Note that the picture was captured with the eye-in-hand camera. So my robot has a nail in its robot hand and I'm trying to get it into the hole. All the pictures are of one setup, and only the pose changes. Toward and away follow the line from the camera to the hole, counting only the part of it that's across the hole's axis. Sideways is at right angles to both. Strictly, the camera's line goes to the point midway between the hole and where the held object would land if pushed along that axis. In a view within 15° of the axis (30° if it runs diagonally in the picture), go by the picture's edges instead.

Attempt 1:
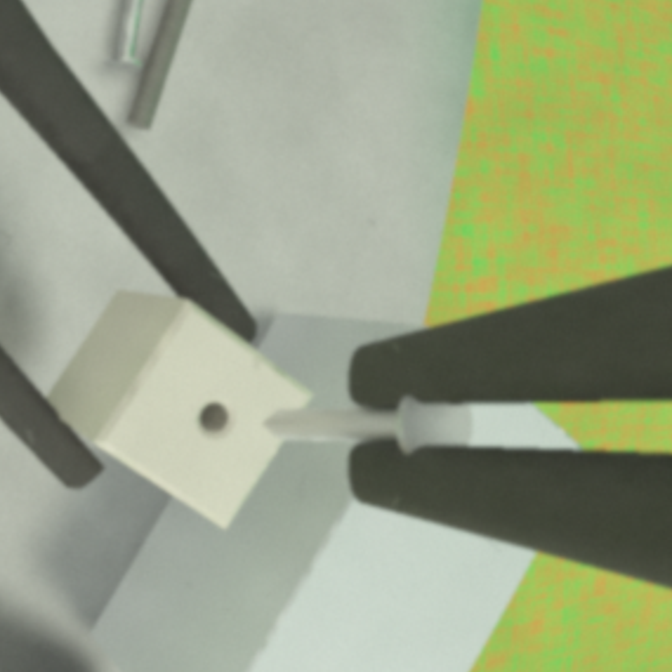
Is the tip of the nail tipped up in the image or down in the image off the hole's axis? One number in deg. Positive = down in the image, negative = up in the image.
9

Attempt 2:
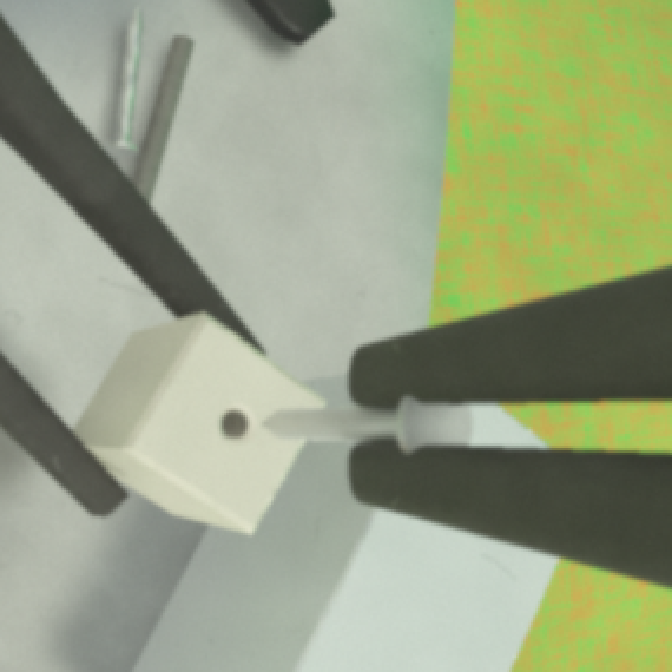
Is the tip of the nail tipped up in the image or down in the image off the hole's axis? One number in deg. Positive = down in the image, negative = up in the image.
0
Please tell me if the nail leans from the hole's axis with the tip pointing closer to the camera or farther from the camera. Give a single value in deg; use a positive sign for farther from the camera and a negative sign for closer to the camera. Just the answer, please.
0

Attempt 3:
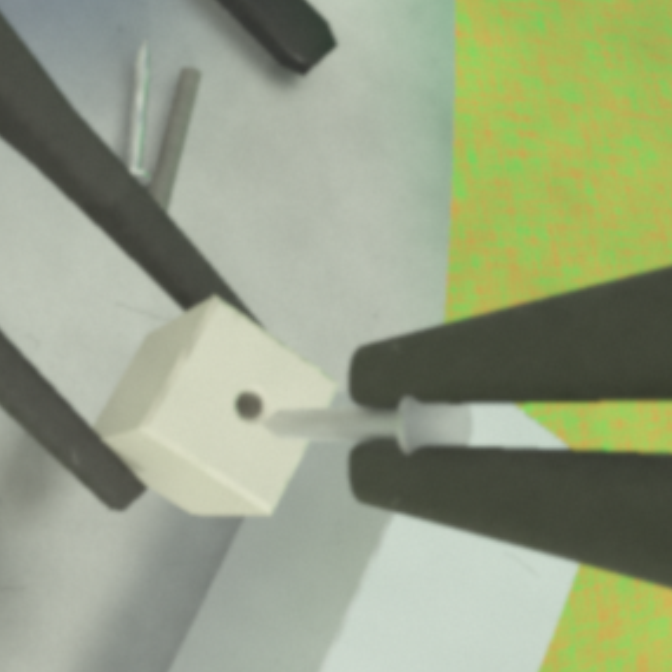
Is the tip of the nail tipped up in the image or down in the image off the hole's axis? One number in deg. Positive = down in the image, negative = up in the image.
-5
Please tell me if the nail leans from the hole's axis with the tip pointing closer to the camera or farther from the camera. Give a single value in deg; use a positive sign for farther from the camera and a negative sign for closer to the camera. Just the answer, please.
0

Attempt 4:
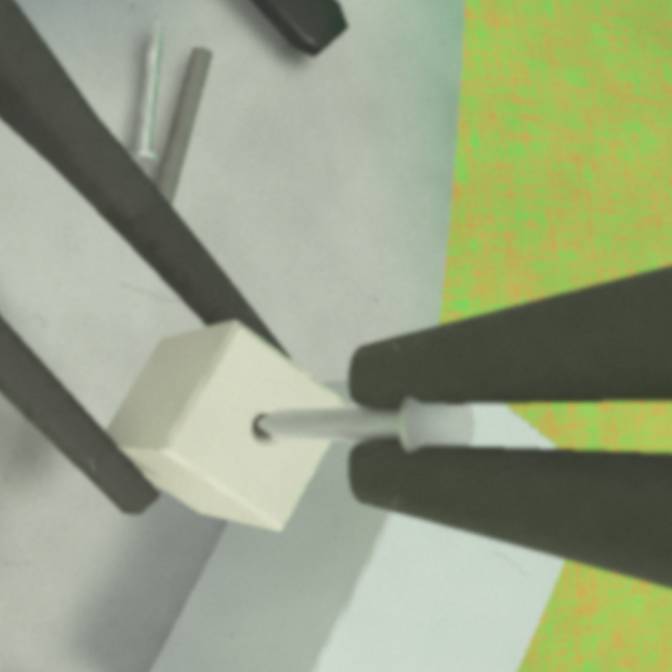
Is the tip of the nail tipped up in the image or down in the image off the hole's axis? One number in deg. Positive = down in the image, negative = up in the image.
0
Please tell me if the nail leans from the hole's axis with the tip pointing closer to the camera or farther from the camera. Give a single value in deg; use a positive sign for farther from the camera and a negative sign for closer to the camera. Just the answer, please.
-1

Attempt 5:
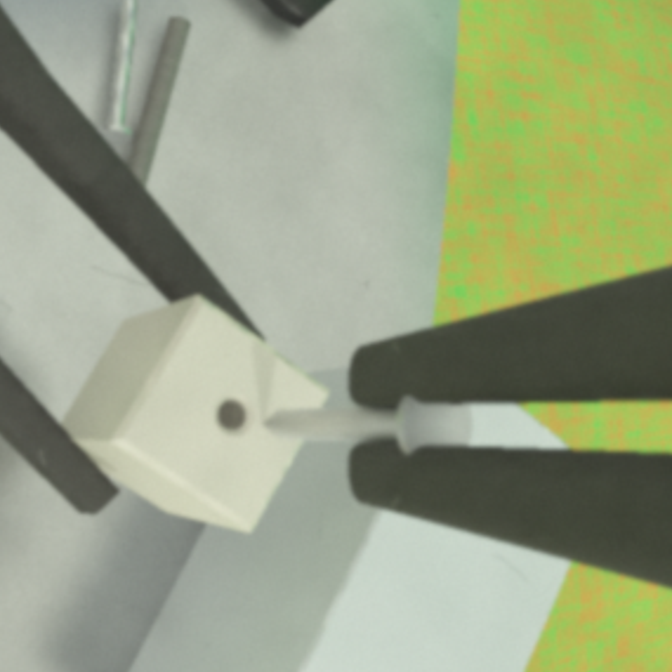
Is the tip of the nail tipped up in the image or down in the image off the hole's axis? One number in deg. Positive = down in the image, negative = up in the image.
0
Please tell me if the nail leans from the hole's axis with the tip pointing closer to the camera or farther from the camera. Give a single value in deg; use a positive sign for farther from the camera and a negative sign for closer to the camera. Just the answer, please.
0
